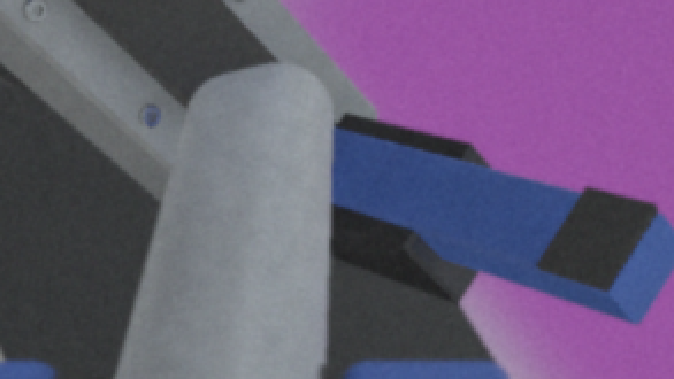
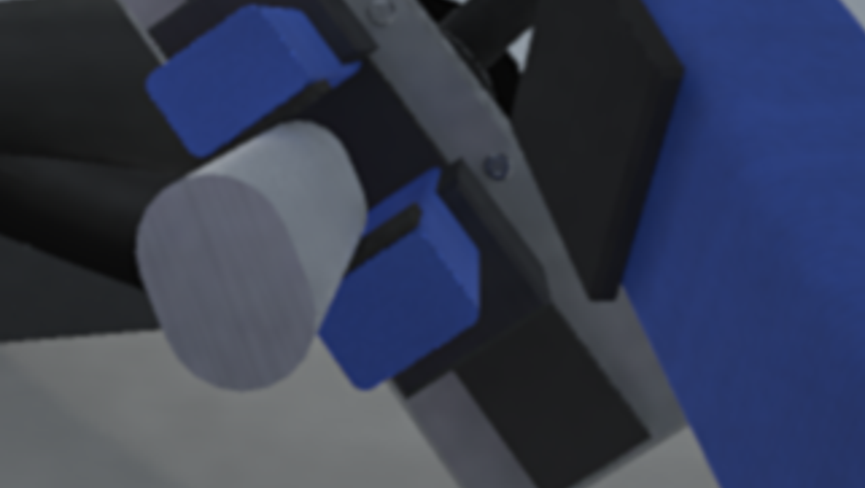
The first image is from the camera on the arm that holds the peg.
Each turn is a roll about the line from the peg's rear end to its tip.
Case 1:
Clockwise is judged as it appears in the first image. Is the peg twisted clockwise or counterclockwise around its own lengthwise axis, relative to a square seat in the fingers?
Counterclockwise
